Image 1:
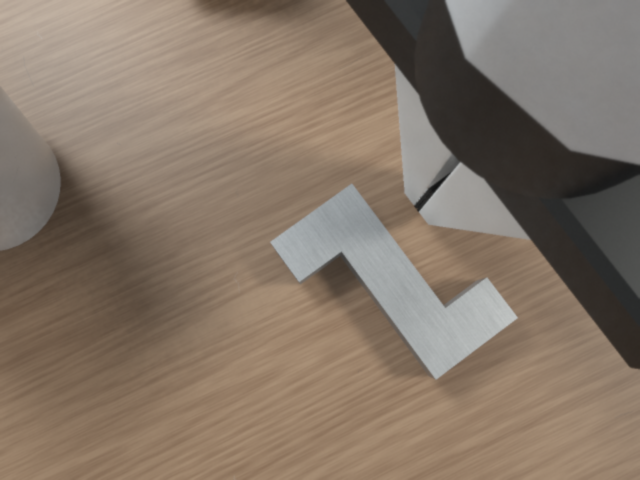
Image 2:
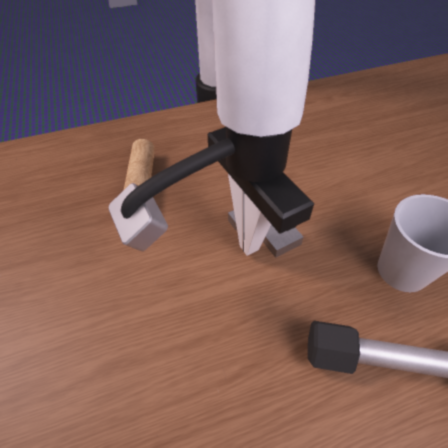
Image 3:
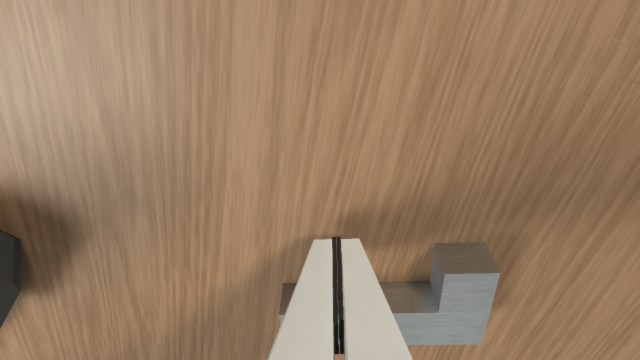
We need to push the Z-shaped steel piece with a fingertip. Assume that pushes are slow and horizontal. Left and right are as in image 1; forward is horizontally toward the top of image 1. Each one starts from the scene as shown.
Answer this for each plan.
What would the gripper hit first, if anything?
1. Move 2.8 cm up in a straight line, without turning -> Nothing
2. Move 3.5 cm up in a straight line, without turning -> Nothing
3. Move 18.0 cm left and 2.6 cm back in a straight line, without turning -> The Z-shaped steel piece
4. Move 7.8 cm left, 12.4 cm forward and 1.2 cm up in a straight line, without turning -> The dumbbell
